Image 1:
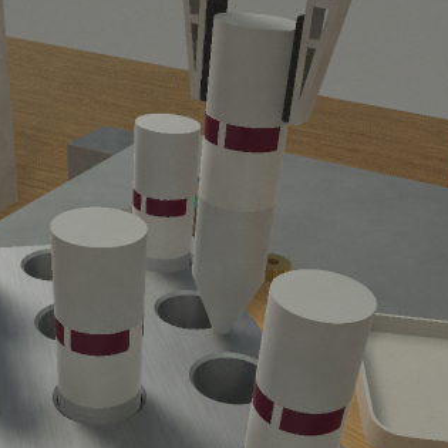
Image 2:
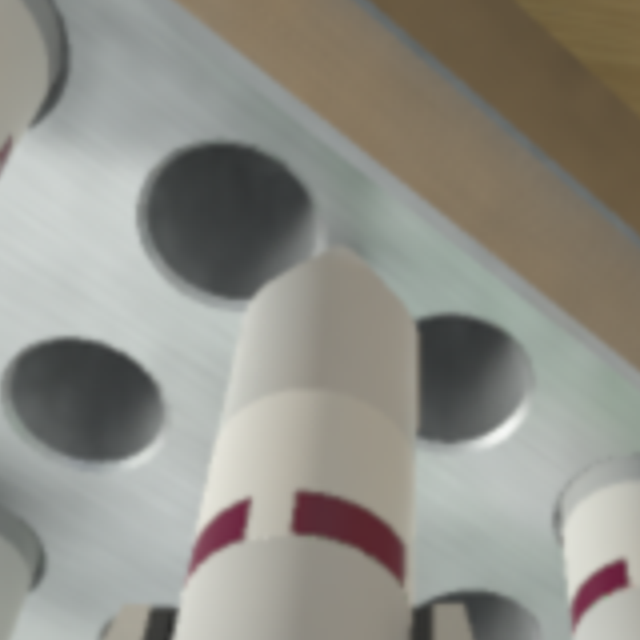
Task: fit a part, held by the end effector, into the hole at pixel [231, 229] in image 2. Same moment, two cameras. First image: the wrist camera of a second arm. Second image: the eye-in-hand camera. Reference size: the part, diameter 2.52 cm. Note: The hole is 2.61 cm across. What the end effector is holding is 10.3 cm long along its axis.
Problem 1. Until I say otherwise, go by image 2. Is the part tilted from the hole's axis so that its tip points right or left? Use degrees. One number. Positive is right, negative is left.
0
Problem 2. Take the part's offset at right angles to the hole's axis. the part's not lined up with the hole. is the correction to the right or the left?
to the left
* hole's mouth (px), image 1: (191, 309)
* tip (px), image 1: (221, 329)
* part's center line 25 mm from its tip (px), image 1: (228, 268)
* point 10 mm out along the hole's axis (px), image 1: (193, 285)
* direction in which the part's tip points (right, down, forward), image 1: [-0.10, 0.82, 0.57]
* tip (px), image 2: (339, 263)
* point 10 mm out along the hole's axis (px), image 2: (222, 263)
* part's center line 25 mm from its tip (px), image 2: (328, 354)
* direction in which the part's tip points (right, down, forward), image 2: [0.00, -0.68, 0.73]
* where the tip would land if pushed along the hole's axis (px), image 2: (339, 263)
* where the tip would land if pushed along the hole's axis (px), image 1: (221, 329)
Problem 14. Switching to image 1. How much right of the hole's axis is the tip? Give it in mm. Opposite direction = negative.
11.7
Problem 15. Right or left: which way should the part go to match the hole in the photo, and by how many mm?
Left, 11.7 mm
